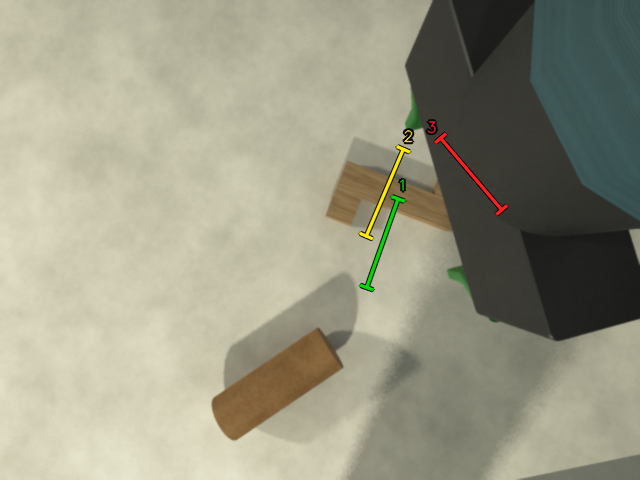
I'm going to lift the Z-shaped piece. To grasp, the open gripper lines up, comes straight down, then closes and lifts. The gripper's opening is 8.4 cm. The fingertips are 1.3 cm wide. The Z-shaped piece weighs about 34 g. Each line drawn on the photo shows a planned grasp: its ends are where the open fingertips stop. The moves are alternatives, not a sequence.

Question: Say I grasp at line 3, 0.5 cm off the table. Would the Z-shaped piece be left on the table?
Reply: Yes

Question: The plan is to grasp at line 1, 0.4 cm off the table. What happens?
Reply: A finger hits the Z-shaped piece on the way in.
